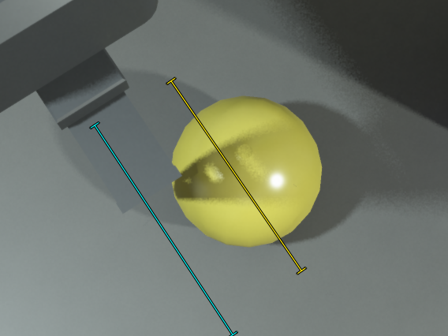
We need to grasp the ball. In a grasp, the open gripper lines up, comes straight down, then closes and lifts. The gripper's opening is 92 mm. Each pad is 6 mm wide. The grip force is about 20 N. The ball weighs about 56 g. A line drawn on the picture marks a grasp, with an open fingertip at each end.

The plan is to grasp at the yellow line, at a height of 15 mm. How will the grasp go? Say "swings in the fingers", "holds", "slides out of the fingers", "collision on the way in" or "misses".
holds
